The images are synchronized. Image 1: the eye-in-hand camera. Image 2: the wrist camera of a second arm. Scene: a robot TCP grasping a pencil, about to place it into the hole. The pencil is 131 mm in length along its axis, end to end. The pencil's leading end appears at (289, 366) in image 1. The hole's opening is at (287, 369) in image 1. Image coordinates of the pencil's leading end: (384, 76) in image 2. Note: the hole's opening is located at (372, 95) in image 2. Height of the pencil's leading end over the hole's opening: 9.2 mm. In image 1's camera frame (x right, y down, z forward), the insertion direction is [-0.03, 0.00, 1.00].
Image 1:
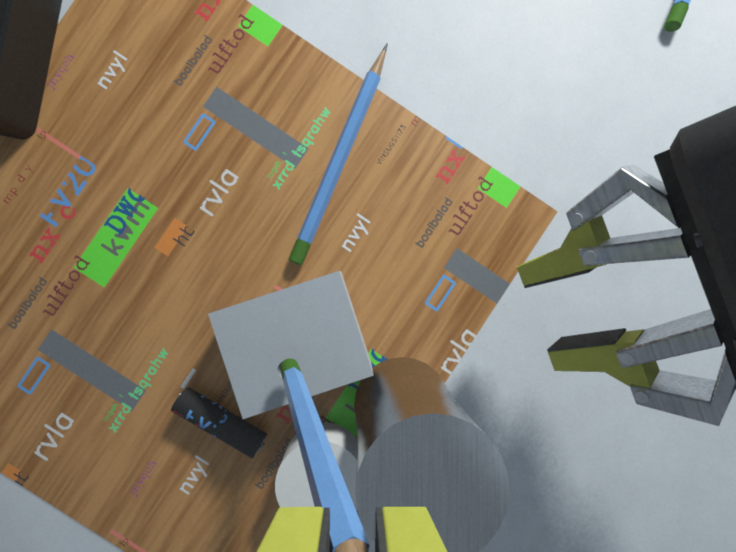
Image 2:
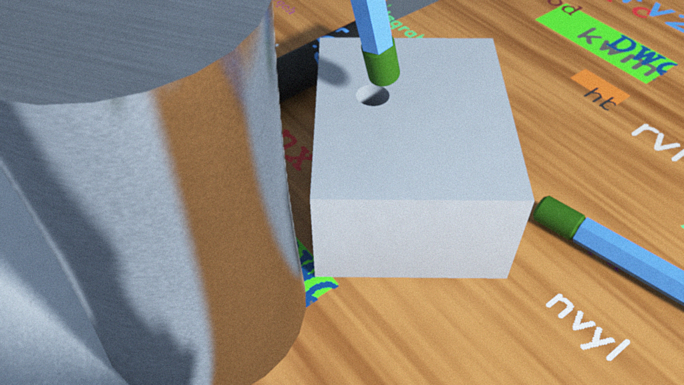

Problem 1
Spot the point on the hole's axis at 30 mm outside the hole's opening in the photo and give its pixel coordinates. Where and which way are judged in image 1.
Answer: (274, 386)

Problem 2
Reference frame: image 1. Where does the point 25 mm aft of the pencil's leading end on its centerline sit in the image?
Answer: (295, 387)

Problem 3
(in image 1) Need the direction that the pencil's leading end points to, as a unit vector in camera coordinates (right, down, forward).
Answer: [-0.29, -0.11, 0.95]

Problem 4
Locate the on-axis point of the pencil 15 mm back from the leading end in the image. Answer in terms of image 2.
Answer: (375, 36)

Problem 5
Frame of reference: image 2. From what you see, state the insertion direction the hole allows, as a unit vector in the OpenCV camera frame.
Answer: [0.00, 0.66, 0.75]

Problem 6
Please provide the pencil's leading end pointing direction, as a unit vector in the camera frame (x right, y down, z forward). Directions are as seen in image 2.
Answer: [0.20, 0.48, 0.86]

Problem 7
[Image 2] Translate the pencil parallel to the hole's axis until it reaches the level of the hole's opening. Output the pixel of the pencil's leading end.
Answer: (382, 103)

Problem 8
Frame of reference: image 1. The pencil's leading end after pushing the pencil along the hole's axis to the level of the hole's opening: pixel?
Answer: (292, 362)

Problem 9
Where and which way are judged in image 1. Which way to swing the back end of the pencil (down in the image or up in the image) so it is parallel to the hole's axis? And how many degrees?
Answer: 7° up

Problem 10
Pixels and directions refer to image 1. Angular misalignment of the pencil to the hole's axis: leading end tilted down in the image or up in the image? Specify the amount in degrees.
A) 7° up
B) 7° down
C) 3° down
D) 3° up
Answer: A

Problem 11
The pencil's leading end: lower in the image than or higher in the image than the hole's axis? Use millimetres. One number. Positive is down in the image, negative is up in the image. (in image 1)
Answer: -3.6

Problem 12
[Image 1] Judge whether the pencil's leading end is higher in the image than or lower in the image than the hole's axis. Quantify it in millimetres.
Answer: 3.6 mm higher

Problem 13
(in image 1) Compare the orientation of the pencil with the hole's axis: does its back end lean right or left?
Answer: Right

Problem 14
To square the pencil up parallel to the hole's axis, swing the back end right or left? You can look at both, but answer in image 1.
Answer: Left
